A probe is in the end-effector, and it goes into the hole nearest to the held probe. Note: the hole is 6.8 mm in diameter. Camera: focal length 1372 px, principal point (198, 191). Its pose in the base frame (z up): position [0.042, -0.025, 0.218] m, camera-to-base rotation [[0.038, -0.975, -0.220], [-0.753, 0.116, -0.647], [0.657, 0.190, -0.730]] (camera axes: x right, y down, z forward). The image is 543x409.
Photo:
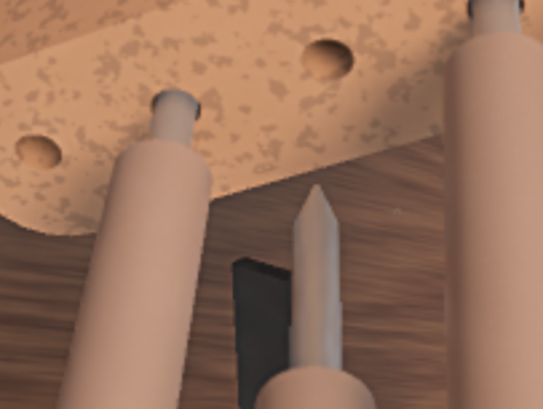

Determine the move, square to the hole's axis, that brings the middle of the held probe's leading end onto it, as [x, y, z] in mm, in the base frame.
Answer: [11.6, 5.1, 5.2]
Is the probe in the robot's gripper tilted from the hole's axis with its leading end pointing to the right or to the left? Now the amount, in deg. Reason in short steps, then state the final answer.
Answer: Leading end at (316, 186)
30 mm back along its center line: (315, 348)
If it were straight, that would be at (301, 369)
The difference has a component of 11.9 px to the right
At about 8.84 px/mm, that's 11.9 / 8.84 = 1.3 mm
Its back end leans asin(1.3 / 30) = 2° that way, so its leading end points to the left
Answer: Left, 2°
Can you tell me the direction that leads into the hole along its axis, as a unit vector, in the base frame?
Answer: [0.53, -0.63, -0.57]
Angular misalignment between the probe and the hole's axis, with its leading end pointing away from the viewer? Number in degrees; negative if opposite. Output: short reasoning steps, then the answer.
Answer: Leading end at (316, 186)
30 mm back along its center line: (315, 348)
If it were straight, that would be at (301, 369)
The difference has a component of 20.4 px toward the viewer
At about 5.51 px/mm, that's 20.4 / 5.51 = 3.7 mm
Its back end leans asin(3.7 / 30) = 7° that way, so its leading end points away from the viewer
Answer: 7
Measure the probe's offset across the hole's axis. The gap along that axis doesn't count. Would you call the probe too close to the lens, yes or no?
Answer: No
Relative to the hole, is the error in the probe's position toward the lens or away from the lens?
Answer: Away from the lens
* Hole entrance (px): (327, 60)
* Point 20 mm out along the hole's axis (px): (318, 167)
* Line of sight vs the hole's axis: 39°
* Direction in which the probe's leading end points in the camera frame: [0.07, -0.61, 0.79]
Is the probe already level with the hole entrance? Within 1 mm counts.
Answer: No
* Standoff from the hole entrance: 9.2 mm
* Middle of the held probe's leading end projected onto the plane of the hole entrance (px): (320, 139)
